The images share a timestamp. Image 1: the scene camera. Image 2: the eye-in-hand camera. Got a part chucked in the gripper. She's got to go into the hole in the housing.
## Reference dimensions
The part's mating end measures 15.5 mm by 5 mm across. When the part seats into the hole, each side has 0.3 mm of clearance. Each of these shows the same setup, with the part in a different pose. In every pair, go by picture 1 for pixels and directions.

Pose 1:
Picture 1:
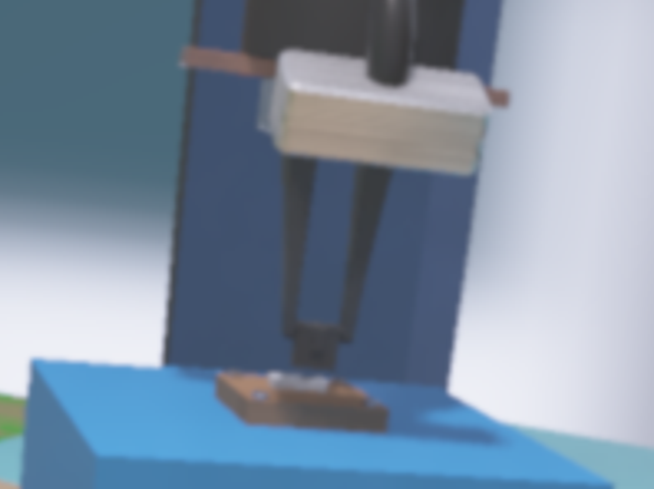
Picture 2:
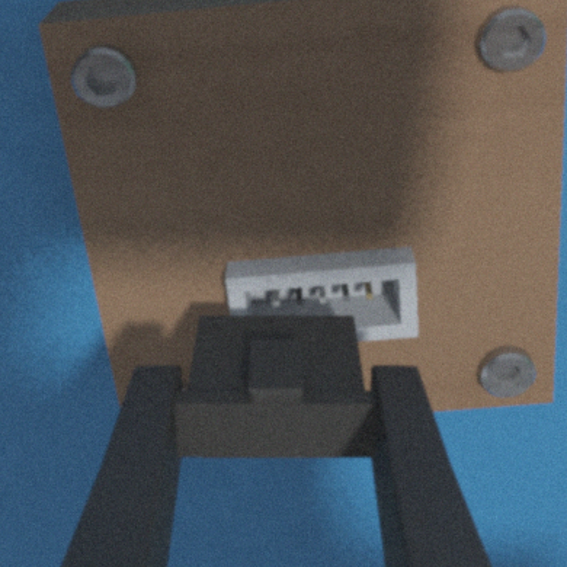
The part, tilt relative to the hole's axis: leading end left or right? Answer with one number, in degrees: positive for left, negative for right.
1

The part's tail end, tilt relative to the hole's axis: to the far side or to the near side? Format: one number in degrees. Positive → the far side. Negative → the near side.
-4

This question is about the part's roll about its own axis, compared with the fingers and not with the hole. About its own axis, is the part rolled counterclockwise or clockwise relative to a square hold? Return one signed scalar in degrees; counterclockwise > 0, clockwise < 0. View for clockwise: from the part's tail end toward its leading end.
0

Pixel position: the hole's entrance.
(297, 377)

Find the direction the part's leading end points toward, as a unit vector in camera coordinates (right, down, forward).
[-0.14, 0.93, 0.33]

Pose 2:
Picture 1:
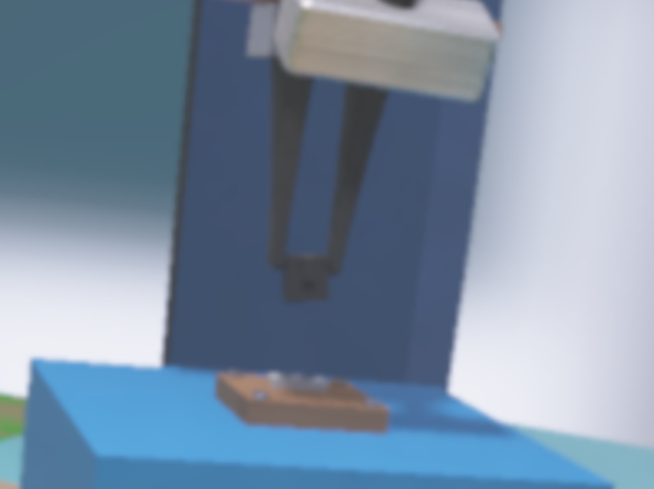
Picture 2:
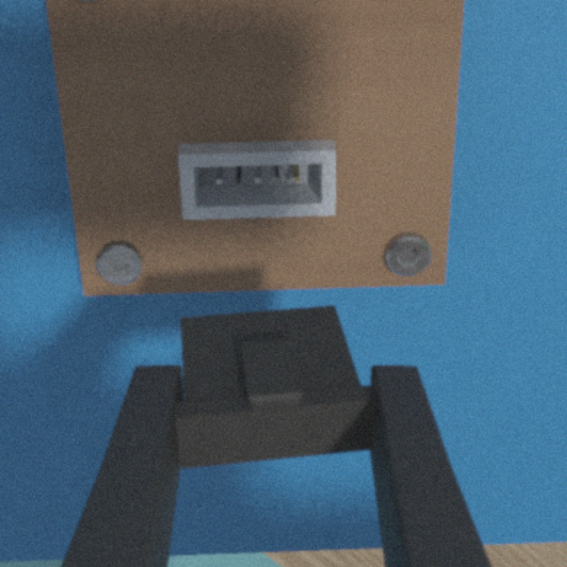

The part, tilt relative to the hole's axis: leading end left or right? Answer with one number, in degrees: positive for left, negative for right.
-5

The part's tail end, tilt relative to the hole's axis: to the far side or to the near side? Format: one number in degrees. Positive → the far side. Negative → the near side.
-2

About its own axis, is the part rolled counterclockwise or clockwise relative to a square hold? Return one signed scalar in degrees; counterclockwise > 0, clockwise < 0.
1

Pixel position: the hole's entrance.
(297, 377)

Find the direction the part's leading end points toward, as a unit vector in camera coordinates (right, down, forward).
[-0.03, 0.96, 0.29]
